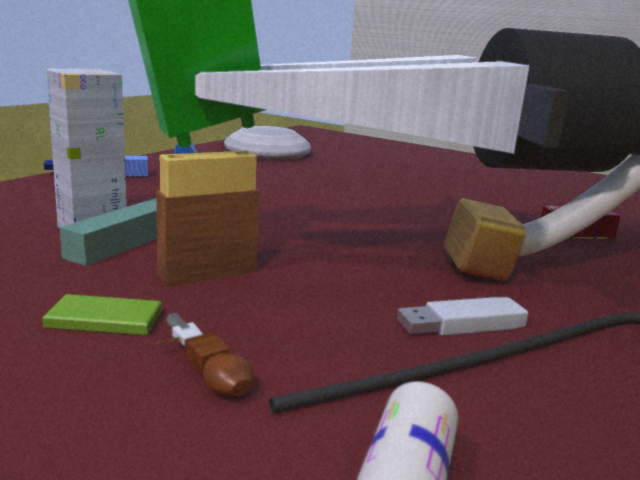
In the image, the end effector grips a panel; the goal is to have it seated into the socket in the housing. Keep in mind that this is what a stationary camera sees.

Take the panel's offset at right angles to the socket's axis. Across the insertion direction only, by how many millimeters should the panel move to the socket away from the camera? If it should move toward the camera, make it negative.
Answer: -9 mm
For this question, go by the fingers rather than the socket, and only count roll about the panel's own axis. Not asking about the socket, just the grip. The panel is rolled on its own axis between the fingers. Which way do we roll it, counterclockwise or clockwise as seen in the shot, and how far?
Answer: Clockwise, 22°
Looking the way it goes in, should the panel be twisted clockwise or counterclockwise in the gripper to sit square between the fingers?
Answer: It should be twisted clockwise in the gripper.
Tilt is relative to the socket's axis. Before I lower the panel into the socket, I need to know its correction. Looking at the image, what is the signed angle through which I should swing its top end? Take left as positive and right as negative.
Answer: -11°
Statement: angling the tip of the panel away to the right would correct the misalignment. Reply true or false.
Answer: false
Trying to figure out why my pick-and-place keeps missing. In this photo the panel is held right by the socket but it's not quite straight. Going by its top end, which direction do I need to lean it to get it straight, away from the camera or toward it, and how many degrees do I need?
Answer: Away from the camera, 11°
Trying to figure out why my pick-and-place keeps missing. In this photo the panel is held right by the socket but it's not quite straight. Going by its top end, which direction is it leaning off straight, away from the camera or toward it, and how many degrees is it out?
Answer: Toward the camera, 11°
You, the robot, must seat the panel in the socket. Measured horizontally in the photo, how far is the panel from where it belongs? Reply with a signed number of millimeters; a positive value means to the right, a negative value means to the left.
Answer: +3 mm
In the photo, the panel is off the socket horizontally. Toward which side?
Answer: The right side
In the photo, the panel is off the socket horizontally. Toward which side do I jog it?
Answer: The left side
